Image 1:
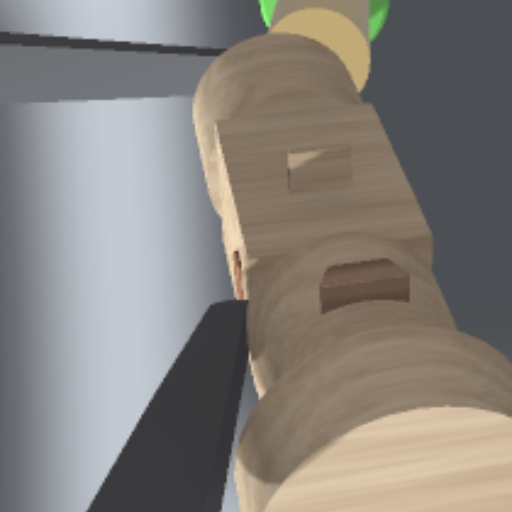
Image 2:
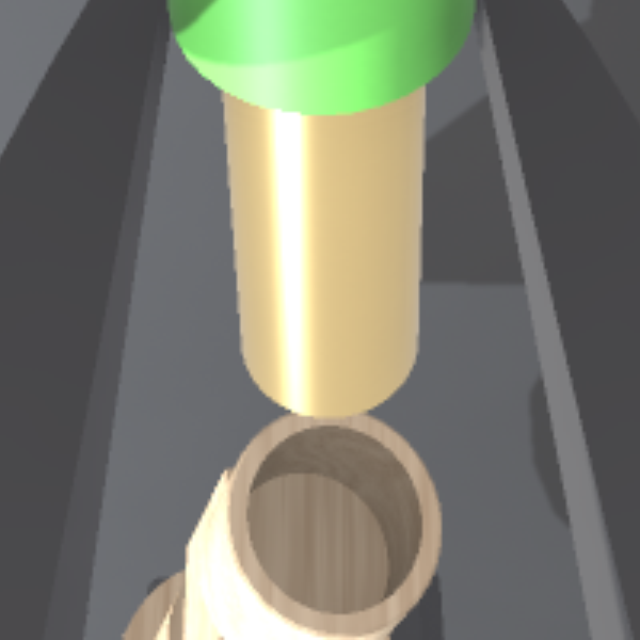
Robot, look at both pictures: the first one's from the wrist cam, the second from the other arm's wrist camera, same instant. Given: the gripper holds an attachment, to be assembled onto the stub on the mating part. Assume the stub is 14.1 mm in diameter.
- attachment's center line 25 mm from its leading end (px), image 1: x=312, y=222
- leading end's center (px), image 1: x=274, y=106

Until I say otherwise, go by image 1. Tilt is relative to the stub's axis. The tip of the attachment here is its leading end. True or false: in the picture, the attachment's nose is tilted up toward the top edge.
True

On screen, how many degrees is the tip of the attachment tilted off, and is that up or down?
12°, up
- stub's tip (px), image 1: x=315, y=61
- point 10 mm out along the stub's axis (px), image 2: x=331, y=405
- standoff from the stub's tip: 20.5 mm
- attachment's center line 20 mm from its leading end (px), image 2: x=291, y=581
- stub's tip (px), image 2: x=329, y=336
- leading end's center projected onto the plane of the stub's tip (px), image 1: x=284, y=61
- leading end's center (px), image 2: x=335, y=516

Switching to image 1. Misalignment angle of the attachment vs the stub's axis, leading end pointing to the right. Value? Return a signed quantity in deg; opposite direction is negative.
-12

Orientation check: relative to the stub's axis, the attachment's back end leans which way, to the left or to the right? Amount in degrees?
12 deg right
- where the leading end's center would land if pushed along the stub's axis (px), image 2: x=332, y=381
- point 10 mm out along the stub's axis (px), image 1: x=312, y=81
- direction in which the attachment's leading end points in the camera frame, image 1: [-0.24, -0.46, 0.85]

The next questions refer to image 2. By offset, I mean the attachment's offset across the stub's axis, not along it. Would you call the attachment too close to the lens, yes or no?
Yes

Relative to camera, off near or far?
Near
